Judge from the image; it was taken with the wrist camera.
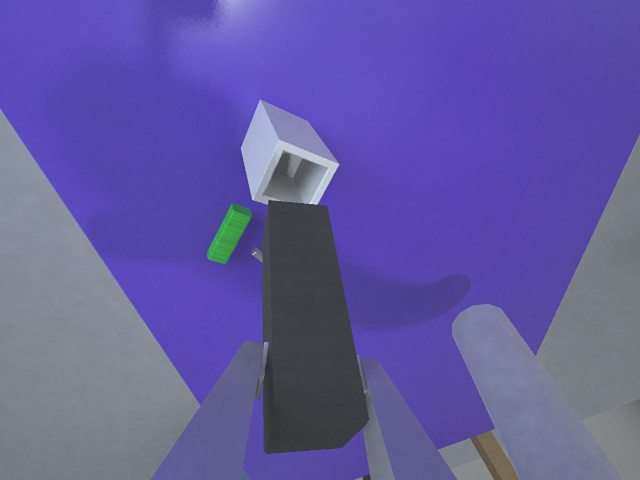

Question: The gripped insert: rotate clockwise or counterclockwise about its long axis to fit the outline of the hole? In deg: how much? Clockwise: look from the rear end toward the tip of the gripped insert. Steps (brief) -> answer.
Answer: Across its tip, its midline runs from [267, 220] to [318, 224]
Matched to the hole, that would run from [269, 214] to [315, 229]
So it's rolled about 17° counterclockwise
=> Clockwise, 17 deg
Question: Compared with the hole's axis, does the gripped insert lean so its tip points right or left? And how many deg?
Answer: Right, 11 deg
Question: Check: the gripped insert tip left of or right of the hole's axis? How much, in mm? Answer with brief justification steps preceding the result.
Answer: Tip at [293, 222], hole at [296, 182]
Gap along the axis ≈ 41.7 mm
Pushed straight in, it lands at [279, 186]
Its miss has a component of 16.4 px left
Scale that way ≈ 1.61 px/mm
Offset = 16.4 / 1.61 = 10.2 mm
=> Left, 10.2 mm
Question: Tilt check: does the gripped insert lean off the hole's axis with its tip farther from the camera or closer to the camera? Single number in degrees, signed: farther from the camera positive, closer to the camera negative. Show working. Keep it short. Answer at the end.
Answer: If it were straight, the gripped insert would be seen about 35° from end-on
It's seen about 44° from end-on
Its rear end leans 44 - 35 = 9° farther from the camera, so its tip points closer to the camera
=> -9
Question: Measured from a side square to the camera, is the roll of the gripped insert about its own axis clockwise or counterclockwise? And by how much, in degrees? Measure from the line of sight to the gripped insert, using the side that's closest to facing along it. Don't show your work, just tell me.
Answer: Clockwise, 13 deg
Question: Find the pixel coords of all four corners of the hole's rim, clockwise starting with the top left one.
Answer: [283, 151], [328, 169], [306, 209], [263, 195]
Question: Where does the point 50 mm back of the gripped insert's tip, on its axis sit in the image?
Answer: [300, 303]
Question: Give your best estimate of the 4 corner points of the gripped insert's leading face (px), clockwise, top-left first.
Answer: [270, 200], [324, 205], [313, 241], [264, 238]
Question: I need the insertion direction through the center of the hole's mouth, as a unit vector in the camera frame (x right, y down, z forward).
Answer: [-0.26, -0.58, 0.77]
